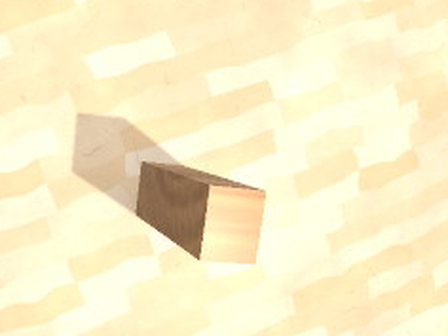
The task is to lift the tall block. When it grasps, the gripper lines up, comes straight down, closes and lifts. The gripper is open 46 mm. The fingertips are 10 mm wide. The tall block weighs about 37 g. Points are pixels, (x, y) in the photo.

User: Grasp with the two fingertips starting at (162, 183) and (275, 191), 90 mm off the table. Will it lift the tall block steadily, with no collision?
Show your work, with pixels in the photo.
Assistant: Way in: clear.
The fingers overlap it by 7 mm from their tips.
Width at the pads: 22 mm
Once gripped, the pads press on it head-on.
Weight: about 37 g
Center of mass: (190, 205), 12 mm horizontally from the middle of where it's gripped
The pads can hold that.
Answer: Yes
